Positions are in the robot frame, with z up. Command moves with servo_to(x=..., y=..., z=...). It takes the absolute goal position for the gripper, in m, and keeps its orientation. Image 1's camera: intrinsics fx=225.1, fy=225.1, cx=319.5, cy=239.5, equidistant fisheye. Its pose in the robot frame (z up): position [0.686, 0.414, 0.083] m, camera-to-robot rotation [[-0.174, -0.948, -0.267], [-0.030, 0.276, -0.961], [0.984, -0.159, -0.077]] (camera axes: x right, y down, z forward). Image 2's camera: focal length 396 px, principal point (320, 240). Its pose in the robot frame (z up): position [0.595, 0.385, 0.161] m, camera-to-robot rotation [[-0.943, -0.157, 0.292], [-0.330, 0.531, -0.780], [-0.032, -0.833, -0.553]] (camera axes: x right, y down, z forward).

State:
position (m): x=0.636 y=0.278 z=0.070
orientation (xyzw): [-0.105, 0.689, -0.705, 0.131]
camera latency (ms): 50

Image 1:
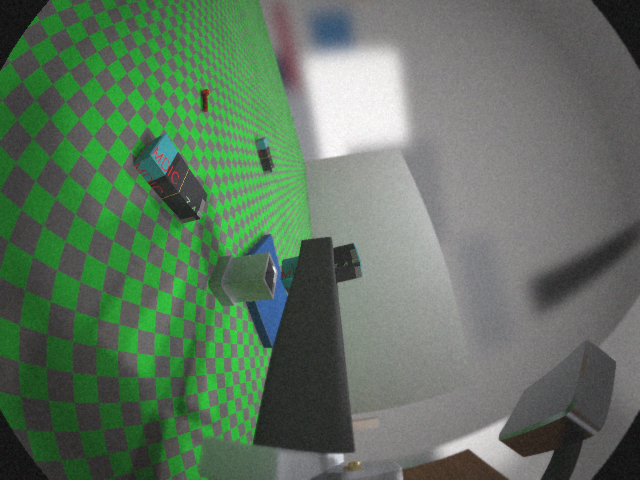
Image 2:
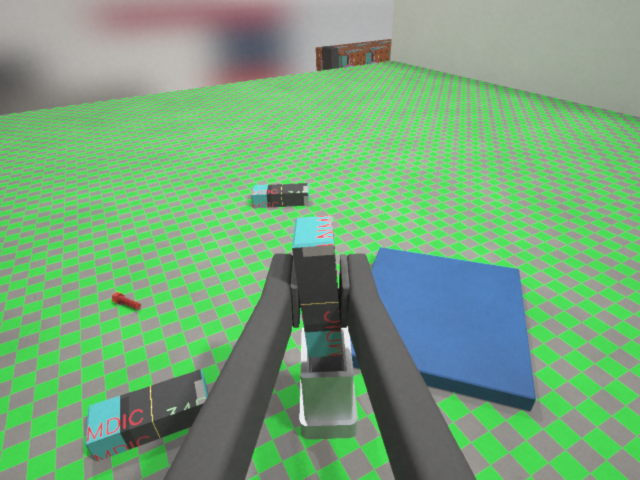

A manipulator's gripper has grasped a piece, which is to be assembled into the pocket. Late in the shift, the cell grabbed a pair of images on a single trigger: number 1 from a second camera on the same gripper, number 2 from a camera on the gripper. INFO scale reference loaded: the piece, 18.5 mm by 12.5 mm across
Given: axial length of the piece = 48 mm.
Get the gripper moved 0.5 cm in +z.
servo_to(x=0.636, y=0.278, z=0.075)
